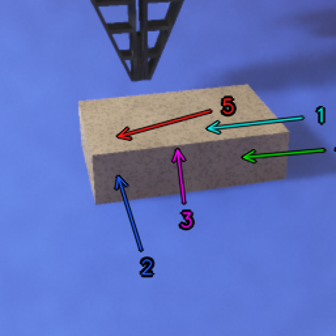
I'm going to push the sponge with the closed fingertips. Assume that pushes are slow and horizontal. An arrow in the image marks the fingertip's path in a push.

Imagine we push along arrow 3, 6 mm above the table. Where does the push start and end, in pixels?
From (184, 202) to (177, 150)

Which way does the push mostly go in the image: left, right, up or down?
up

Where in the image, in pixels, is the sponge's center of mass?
(178, 139)

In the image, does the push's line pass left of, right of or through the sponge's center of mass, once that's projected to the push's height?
Through it

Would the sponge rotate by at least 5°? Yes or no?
No
